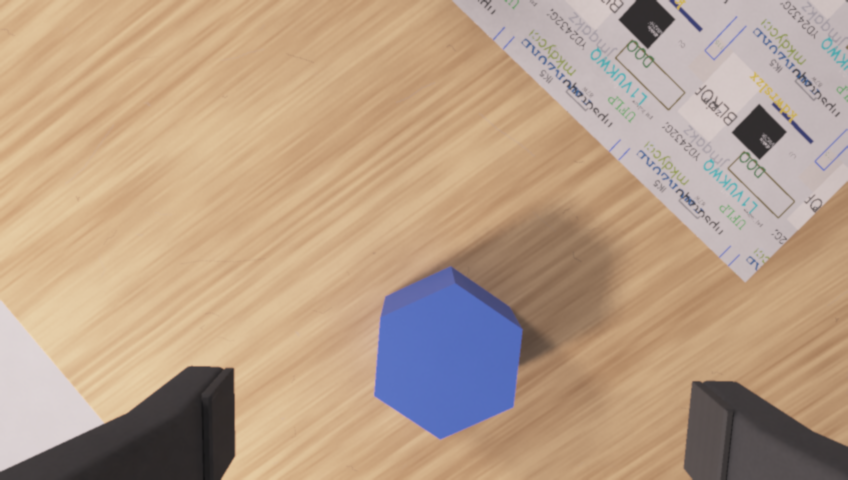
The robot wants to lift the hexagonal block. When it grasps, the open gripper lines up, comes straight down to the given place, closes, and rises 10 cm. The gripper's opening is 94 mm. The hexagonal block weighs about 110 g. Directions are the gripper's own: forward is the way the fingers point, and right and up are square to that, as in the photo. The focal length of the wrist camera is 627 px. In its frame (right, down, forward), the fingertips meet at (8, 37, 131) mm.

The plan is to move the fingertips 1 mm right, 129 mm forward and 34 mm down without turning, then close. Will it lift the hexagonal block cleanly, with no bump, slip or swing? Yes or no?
No

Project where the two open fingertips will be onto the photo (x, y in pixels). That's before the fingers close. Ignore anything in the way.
(330, 359) and (554, 365)
